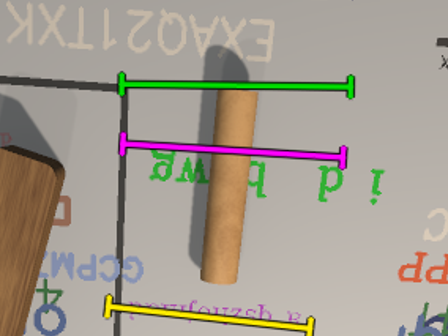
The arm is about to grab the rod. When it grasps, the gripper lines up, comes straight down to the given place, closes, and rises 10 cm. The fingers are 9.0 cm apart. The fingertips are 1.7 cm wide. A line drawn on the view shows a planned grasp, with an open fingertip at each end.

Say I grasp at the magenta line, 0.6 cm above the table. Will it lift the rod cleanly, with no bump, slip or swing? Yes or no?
Yes
